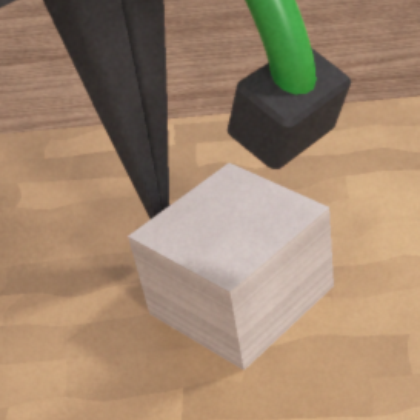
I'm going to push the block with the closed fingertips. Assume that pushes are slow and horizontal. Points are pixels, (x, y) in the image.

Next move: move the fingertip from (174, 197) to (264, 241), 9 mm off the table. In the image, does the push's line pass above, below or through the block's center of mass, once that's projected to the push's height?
Above it

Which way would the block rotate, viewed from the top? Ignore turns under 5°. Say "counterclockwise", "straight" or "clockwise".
clockwise
